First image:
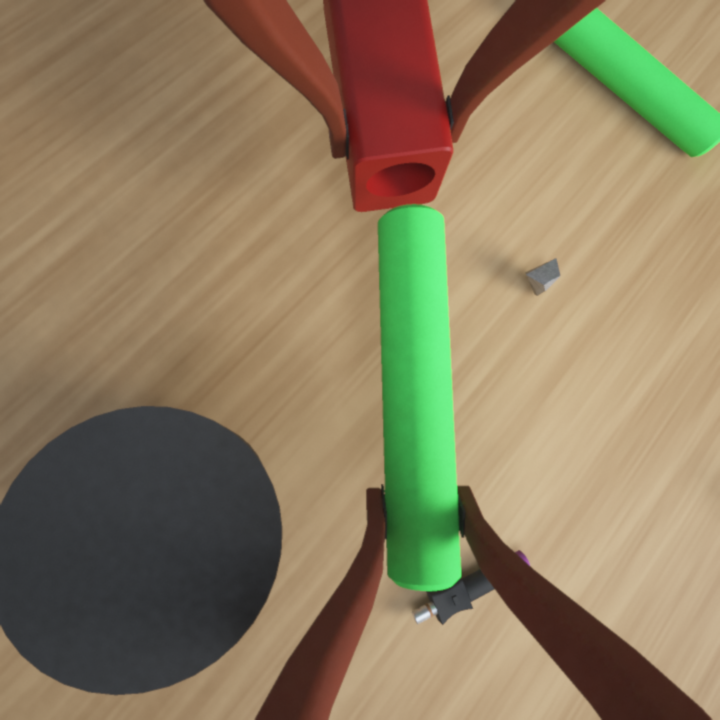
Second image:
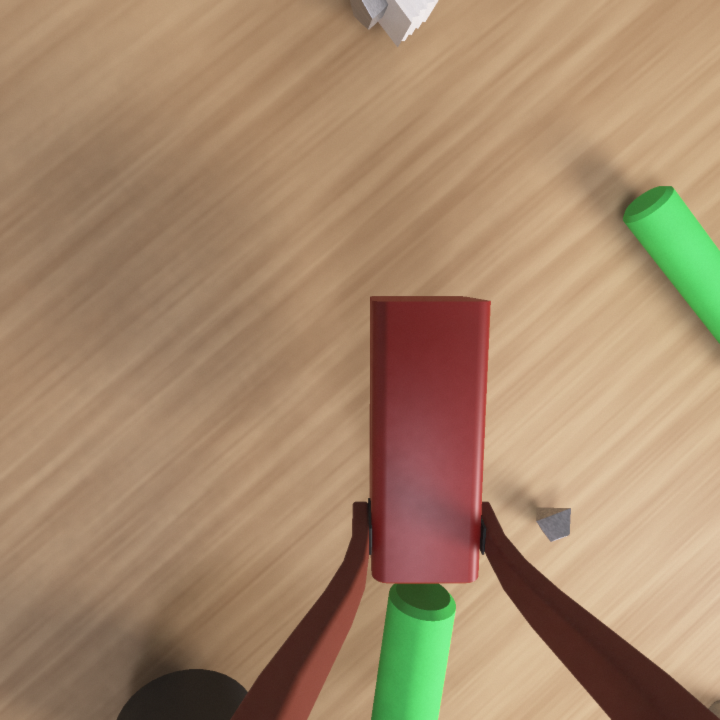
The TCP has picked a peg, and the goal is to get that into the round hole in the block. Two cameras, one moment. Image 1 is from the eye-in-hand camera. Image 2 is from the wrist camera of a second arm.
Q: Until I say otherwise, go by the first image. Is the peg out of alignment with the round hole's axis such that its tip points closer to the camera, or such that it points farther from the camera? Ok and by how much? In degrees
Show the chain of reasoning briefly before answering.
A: If it were straight, the peg would be seen about 69° from end-on
It's seen about 66° from end-on
Its rear end leans 69 - 66 = 3° closer to the camera, so its tip points farther from the camera
Final answer: 3° farther

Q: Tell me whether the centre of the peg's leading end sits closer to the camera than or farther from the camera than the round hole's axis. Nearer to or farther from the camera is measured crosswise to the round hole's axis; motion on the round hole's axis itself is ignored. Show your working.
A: The first image: tip at [410, 216], round hole at [400, 180]
The second image: tip at [423, 592], round hole at [420, 551]
Let g be the gap along the axis, d the offset away from the first image's camera, and s the offset to the right in the first image
s ≈ 1.2 mm
In the first image it looks 11.1 mm out along the axis: 0.91 g + 0.42 d = 11.1
In the second image it looks 11.9 mm out along the axis: 0.86 g - 0.52 d + 0.02 s = 11.9
Solving: g = 12.9 mm, d = -1.5 mm
Final answer: closer

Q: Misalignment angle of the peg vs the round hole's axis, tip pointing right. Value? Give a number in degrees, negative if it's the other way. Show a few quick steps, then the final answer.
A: Tip at [410, 216]
50 mm back along its center line: [416, 371]
If it were straight, that would be at [435, 370]
The difference has a component of 18.8 px left
At about 3.28 px/mm, that's 18.8 / 3.28 = 5.7 mm
Its rear end leans asin(5.7 / 50) = 7° that way, so its tip points right
Final answer: 7
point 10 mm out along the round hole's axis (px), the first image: [405, 210]
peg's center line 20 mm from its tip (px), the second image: [414, 650]
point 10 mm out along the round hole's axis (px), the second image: [419, 580]
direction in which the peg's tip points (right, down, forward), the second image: [0.12, -0.98, -0.13]
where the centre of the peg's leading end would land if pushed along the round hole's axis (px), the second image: [424, 554]
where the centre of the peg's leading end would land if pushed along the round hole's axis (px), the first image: [404, 178]

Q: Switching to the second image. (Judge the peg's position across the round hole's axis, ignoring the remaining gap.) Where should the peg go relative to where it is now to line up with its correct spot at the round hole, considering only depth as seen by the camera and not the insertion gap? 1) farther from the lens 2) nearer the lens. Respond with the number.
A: 1

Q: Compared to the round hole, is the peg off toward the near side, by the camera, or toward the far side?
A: Toward the near side, 1.5 mm.
